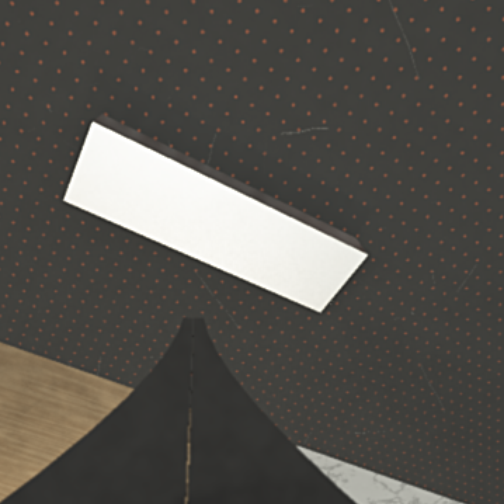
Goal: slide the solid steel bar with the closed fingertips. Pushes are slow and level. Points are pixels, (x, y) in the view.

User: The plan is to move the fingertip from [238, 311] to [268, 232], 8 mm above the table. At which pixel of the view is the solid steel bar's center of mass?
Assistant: [219, 220]

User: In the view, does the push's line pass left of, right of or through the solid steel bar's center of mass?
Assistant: Right of it

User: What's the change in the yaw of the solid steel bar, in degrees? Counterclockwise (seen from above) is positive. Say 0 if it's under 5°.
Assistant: 21
